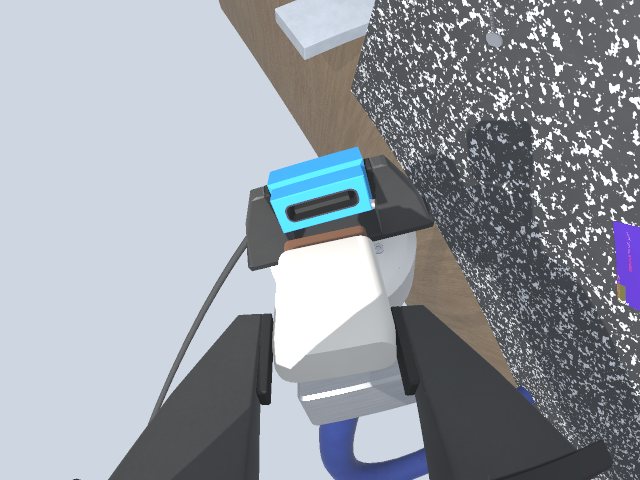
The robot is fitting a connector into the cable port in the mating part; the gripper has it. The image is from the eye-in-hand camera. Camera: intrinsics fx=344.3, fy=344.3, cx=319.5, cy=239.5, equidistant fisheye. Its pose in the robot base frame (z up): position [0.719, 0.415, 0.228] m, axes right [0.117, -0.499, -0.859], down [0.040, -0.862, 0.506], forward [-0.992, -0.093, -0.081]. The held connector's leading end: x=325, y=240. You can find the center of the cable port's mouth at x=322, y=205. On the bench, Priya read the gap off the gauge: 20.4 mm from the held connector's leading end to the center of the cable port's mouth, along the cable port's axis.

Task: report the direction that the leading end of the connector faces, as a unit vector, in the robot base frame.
[-0.84, 0.44, -0.33]

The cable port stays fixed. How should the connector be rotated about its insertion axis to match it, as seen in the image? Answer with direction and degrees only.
counterclockwise 3.2 degrees

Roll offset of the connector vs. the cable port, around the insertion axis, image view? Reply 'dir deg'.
cw 3.2

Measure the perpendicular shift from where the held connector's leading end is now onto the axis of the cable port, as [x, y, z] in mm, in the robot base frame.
[0.0, 0.0, 0.0]

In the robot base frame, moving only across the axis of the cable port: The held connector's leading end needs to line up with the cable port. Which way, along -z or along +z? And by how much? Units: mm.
0.0 mm

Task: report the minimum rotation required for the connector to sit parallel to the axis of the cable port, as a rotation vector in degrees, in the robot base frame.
[0, 0, 0]

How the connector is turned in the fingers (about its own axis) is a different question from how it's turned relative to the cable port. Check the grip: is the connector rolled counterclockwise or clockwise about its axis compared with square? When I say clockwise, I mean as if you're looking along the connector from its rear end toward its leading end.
counterclockwise

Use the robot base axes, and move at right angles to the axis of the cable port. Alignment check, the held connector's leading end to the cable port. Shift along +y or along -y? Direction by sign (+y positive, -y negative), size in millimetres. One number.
0.0

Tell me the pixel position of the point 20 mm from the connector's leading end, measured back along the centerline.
x=329, y=287

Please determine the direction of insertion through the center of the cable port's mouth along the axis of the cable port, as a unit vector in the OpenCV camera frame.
[-0.04, -0.58, 0.81]

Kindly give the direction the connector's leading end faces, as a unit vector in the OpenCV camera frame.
[-0.04, -0.58, 0.81]

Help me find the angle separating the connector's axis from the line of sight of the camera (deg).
35.6

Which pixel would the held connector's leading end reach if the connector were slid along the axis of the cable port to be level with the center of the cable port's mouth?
x=322, y=205
